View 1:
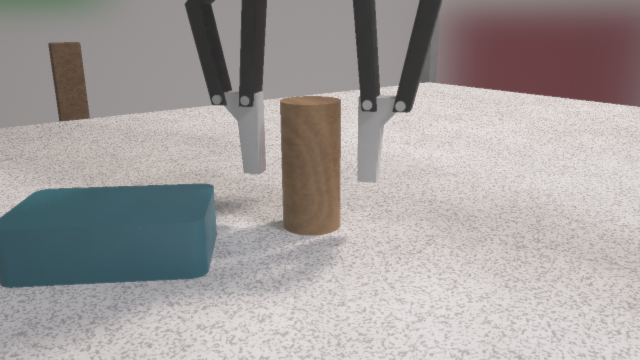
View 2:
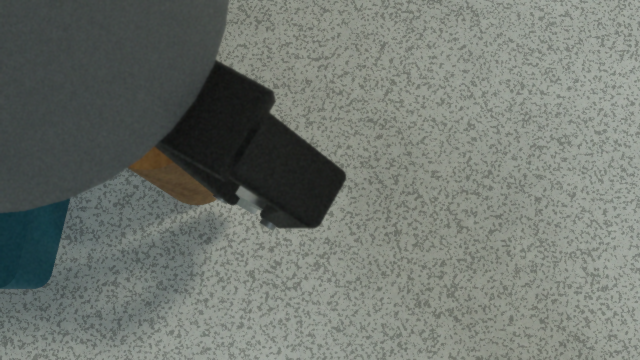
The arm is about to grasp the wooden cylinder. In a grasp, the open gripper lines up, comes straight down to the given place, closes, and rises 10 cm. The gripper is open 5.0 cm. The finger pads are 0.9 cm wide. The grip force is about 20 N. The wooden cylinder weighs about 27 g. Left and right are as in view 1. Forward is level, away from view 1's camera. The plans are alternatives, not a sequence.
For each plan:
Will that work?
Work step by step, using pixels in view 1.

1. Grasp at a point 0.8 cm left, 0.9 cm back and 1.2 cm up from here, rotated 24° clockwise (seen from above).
Open fingertips: (255, 149) and (332, 165)
Their height above the table: 3.9 cm
Way in: clear.
The fingers overlap it by 2.6 cm from their tips.
They meet a corner or a slope.
That's too steep for friction to hold.
Answer: No.

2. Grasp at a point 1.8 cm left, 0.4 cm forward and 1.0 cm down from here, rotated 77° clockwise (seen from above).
Open fingertips: (268, 208) and (281, 178)
Their height above the table: 1.7 cm
Way in: clear.
The fingers overlap it by 4.8 cm from their tips.
They meet a corner or a slope.
That's too steep for friction to hold.
Answer: No.

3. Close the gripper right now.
Open fingertips: (263, 172) and (358, 178)
Their height above the table: 2.7 cm
Way in: clear.
The fingers overlap it by 3.7 cm from their tips.
Width at the pads: 2.9 cm
Once gripped, the pads press on it head-on.
Weight: about 27 g
Center of mass: (311, 164), 0.2 cm horizontally from the middle of where it's gripped
The pads can hold that.
Answer: Yes.

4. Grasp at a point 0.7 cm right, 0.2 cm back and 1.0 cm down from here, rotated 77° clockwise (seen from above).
Open fingertips: (322, 213) and (326, 181)
Their height above the table: 1.7 cm
Way in: clear.
The fingers overlap it by 4.8 cm from their tips.
Width at the pads: 2.9 cm
Once gripped, the pads press on it about 10° from head-on.
Weight: about 27 g
Center of mass: (311, 164), 0.7 cm horizontally from the middle of where it's gripped
The pads can hold that.
Answer: Yes.

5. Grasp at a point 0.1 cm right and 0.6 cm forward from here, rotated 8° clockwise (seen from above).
Open fingertips: (269, 166) and (358, 176)
Their height above the table: 2.8 cm
Way in: clear.
The fingers overlap it by 3.7 cm from their tips.
Width at the pads: 2.9 cm
Once gripped, the pads press on it head-on.
Weight: about 27 g
Center of mass: (311, 164), 0.4 cm horizontally from the middle of where it's gripped
The pads can hold that.
Answer: Yes.
